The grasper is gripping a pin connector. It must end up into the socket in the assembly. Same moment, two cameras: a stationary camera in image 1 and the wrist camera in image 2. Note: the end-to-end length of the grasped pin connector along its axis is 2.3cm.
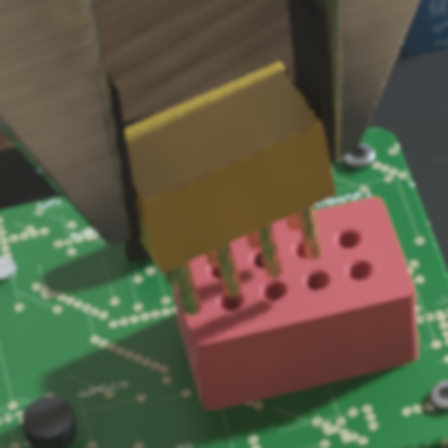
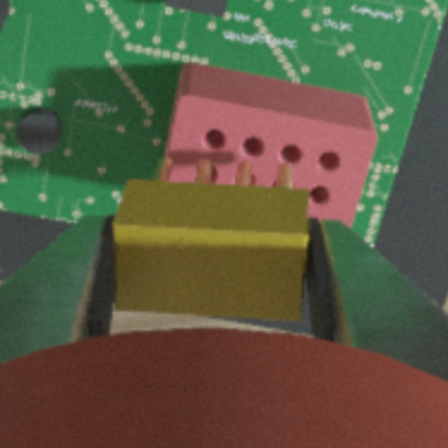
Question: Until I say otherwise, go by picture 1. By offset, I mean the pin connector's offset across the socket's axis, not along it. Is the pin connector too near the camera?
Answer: Yes
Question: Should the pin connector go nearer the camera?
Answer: No
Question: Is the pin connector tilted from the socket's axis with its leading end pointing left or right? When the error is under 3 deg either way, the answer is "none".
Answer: right
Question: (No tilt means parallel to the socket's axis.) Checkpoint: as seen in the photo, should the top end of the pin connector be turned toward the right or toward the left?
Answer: right
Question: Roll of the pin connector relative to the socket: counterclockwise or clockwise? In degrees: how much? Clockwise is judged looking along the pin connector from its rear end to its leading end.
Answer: counterclockwise, 11 deg
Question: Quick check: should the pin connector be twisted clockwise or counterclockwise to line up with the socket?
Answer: clockwise
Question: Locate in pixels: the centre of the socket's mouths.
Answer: [289, 269]
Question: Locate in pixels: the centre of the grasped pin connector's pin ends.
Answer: [244, 266]
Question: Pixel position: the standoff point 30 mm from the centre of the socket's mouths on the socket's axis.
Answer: [270, 87]
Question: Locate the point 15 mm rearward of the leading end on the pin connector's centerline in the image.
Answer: [223, 180]
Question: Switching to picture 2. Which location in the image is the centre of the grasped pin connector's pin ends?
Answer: [224, 185]
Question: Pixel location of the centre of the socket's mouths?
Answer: [267, 168]
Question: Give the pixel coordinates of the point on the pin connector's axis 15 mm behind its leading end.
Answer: [214, 240]
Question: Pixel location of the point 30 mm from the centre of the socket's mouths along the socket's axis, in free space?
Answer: [276, 285]
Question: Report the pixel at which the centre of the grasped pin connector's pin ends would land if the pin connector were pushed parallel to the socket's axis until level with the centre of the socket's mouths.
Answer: [224, 171]
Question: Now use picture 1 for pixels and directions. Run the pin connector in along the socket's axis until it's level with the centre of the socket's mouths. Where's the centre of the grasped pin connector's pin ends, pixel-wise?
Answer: [247, 289]
